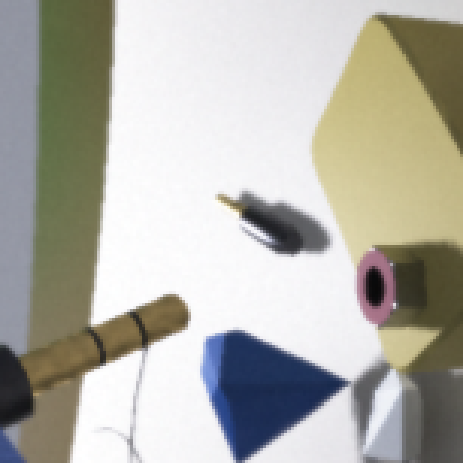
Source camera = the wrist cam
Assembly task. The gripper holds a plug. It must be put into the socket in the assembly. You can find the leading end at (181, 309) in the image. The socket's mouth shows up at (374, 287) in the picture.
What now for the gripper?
Swing the plug's rear end 17° toward the top of the picture and 11° away from the viewer, pivoting on its leading end. Move the plug 1.9 mm toward the top of the picture and 5.7 mm away from the viewer. Then push it straight in.
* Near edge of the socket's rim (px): (385, 286)
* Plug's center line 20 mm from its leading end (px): (74, 356)
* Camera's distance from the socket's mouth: 15.6 cm
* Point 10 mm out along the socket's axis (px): (329, 289)
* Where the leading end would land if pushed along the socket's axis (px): (393, 297)
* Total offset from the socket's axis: 6.0 mm
